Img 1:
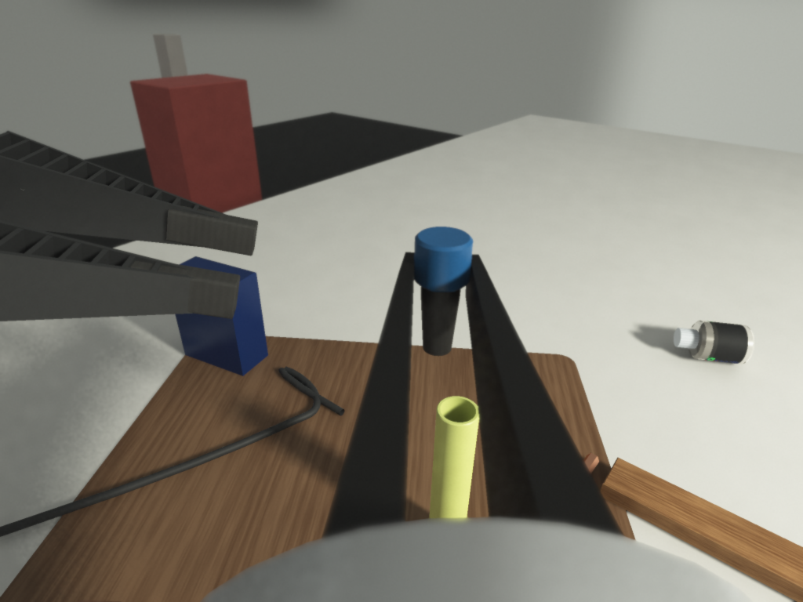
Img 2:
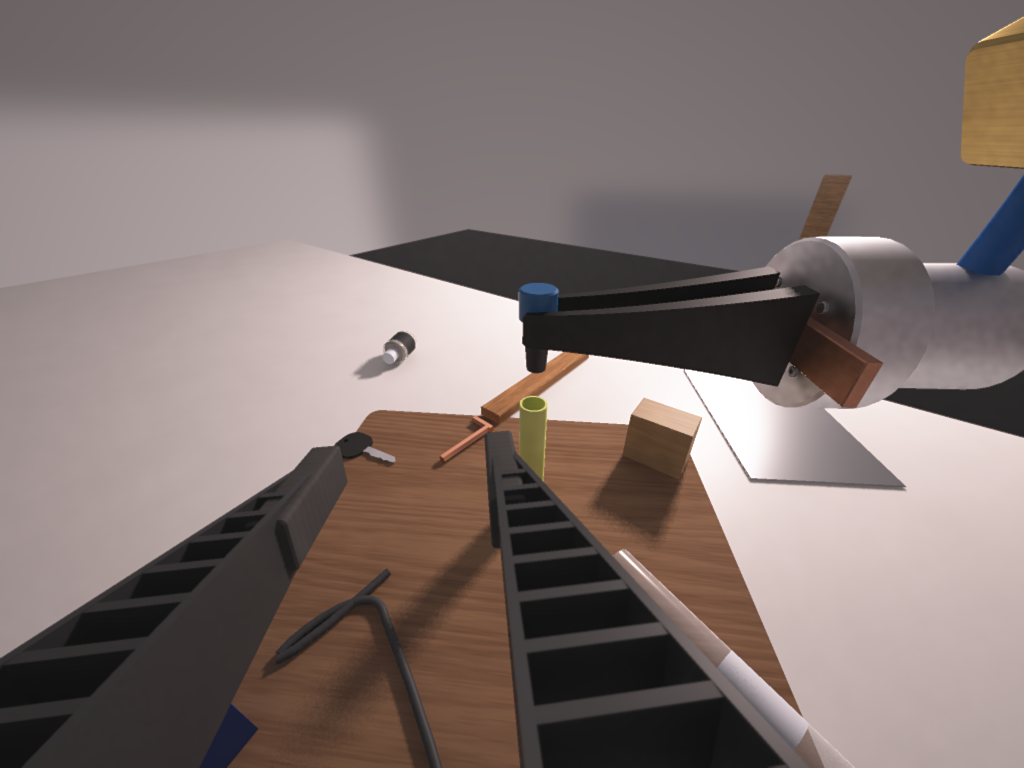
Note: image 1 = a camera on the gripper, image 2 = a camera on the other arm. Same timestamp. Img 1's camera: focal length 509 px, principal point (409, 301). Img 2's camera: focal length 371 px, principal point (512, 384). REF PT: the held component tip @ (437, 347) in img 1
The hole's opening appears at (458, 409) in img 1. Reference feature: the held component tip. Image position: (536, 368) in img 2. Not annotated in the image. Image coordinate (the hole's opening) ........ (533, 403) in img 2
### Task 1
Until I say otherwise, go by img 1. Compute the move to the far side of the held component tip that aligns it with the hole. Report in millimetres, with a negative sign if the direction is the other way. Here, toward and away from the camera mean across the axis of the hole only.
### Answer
2
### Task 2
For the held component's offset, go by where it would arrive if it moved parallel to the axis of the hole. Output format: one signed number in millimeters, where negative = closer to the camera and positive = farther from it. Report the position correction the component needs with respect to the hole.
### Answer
2
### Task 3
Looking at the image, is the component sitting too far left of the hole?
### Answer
Yes
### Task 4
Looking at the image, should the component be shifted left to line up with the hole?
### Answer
No
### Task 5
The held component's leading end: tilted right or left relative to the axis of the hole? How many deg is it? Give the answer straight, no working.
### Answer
0 degrees
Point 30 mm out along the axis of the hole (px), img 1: (464, 347)
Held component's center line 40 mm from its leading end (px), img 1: (443, 245)
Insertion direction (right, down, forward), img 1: [-0.02, 0.86, 0.51]
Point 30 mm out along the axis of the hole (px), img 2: (534, 359)
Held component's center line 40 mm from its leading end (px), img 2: (538, 294)
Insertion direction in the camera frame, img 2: [0.01, 0.84, 0.54]
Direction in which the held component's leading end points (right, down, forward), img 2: [0.01, 0.84, 0.54]
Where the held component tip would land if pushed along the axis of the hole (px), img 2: (534, 413)
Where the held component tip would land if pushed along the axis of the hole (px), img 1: (433, 410)
